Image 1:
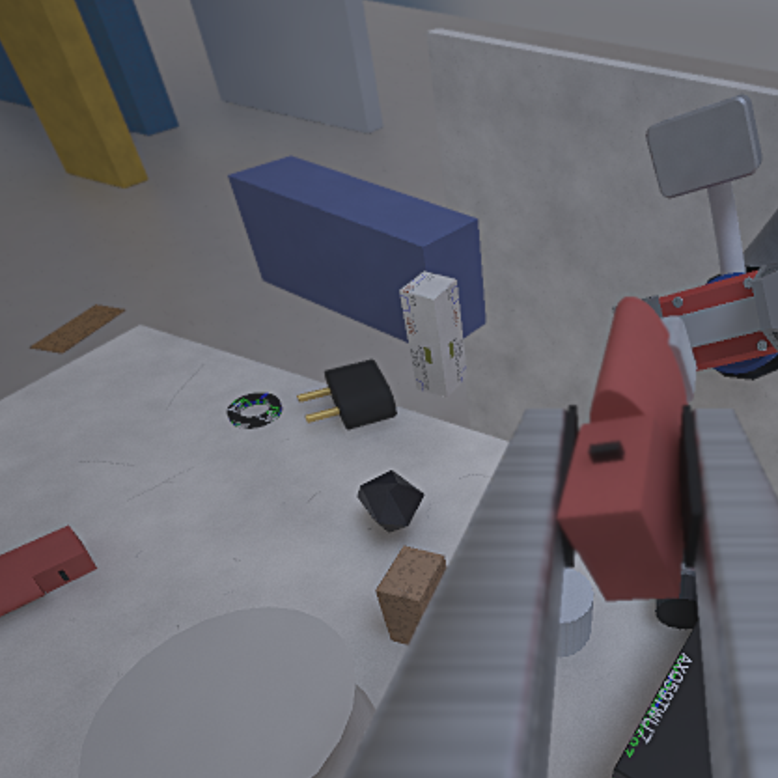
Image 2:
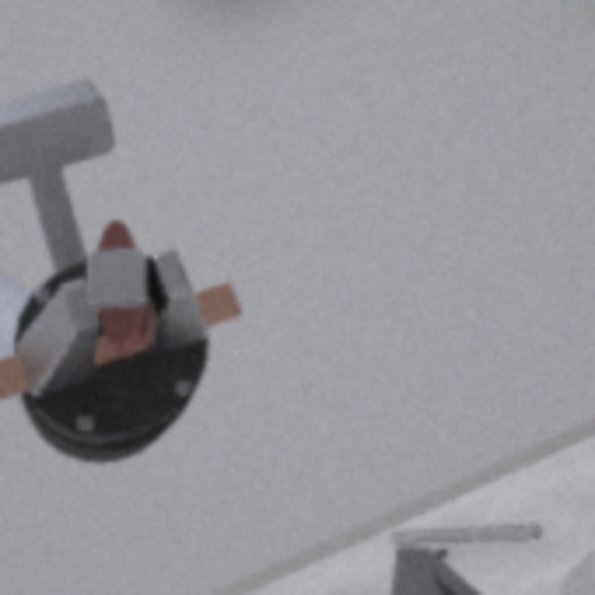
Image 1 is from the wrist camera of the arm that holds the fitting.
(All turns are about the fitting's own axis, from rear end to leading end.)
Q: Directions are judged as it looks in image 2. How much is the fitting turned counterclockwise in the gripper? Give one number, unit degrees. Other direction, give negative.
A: -17
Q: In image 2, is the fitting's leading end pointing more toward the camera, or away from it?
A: toward
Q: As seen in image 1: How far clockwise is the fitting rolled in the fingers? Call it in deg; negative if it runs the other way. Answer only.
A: -17
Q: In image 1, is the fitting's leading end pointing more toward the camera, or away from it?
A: away
